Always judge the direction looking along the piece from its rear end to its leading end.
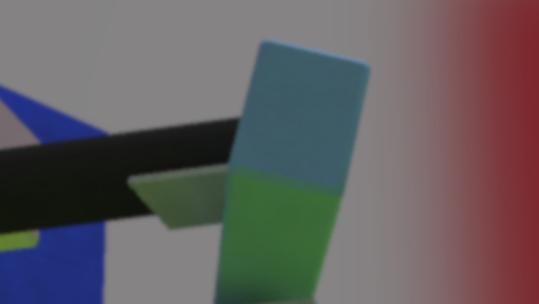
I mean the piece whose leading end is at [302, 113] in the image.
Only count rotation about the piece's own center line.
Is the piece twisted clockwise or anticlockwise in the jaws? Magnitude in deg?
13° anticlockwise
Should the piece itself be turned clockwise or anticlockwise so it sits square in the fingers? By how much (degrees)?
13° clockwise
